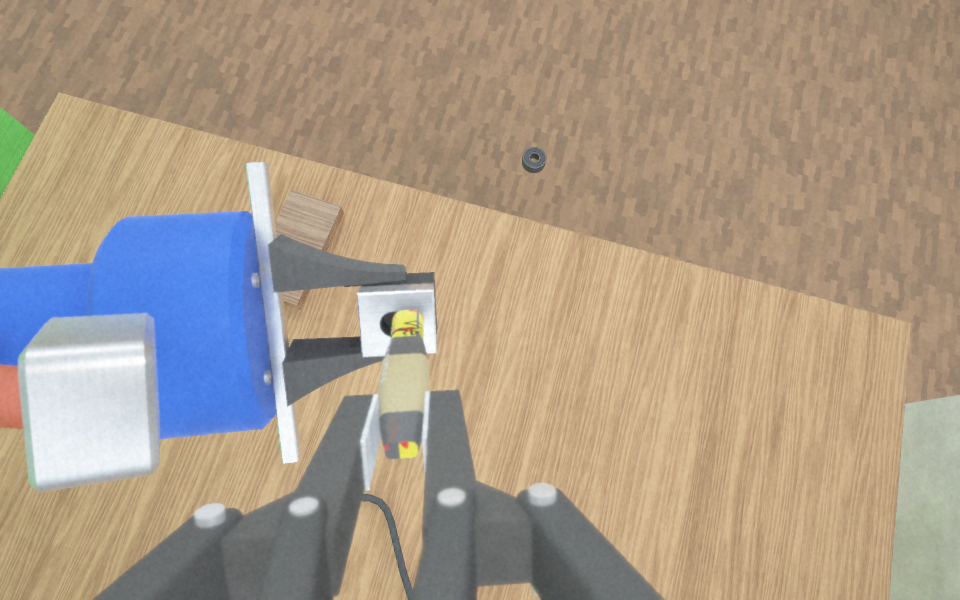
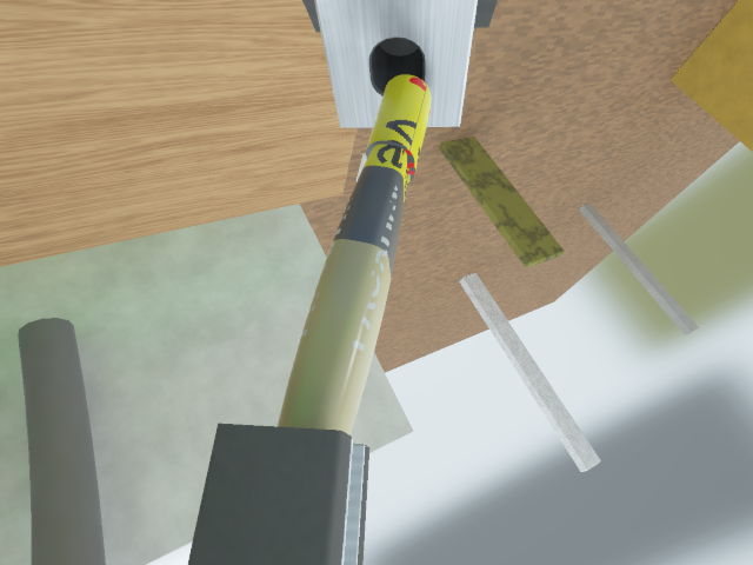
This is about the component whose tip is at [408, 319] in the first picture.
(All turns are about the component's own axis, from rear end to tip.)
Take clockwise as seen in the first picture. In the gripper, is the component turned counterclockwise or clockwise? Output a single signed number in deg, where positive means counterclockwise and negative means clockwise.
-0.1
